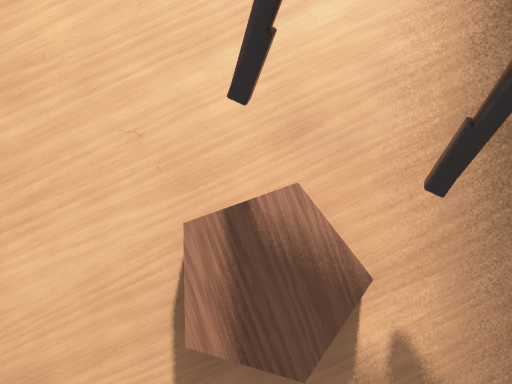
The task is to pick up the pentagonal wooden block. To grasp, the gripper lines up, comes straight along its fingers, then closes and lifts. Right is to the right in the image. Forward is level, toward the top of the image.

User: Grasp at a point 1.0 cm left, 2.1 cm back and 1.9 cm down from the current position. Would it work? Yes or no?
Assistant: No
